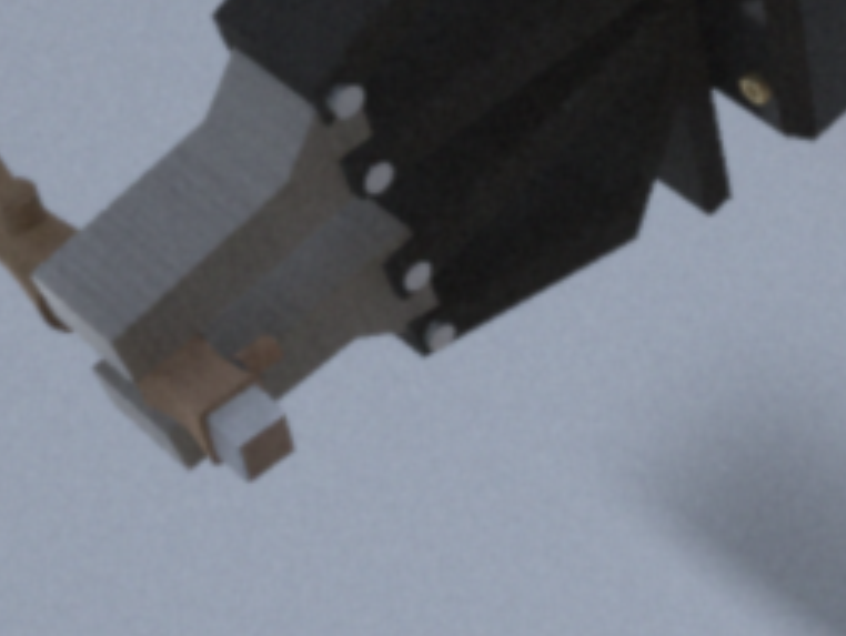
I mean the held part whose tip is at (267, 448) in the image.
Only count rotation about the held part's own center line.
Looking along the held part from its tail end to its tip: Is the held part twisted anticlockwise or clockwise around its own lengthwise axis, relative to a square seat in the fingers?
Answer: anticlockwise

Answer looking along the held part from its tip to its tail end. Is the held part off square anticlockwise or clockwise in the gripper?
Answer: clockwise
